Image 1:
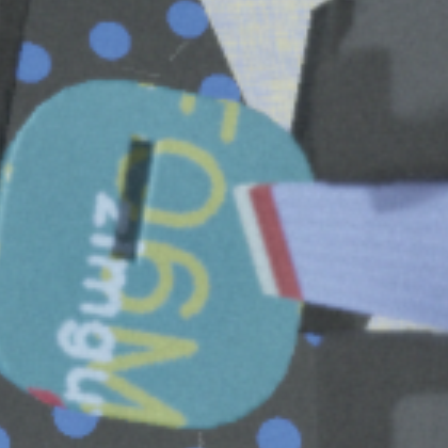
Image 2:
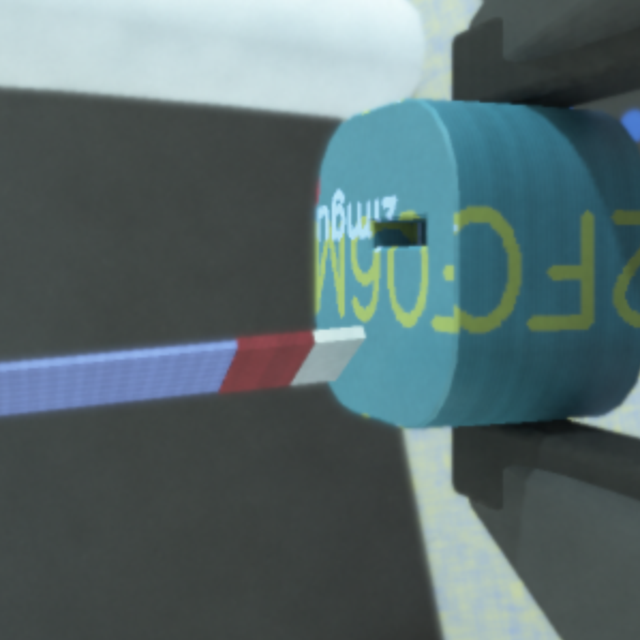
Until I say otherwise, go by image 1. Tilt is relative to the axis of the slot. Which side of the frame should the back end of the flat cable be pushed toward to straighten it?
Left

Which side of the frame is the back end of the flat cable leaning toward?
Right

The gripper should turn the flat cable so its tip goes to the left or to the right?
So the tip goes to the right.

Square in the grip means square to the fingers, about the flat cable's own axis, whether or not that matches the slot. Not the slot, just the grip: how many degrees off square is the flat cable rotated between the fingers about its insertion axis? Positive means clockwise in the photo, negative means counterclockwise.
-17.4°

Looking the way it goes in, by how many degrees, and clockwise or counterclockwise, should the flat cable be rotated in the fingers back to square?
It should be rotated 17.4° clockwise back to square.

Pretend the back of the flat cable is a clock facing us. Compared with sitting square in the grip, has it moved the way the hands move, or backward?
It has moved backward, 17.4°.

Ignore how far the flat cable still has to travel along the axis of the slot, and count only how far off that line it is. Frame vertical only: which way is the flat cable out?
Toward the bottom

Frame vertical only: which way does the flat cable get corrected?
Toward the top

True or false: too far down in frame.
True

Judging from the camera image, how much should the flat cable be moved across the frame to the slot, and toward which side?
9.3 mm toward the left

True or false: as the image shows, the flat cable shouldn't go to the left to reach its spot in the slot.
False

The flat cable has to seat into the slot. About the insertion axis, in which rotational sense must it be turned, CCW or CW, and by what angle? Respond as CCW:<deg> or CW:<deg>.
CW:27.7

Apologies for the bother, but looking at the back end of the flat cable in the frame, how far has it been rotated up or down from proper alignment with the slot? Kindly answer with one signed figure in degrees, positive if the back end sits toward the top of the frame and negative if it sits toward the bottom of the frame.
-4.3°

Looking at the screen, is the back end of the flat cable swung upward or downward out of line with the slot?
downward

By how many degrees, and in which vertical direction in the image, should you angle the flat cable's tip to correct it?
4.3° down
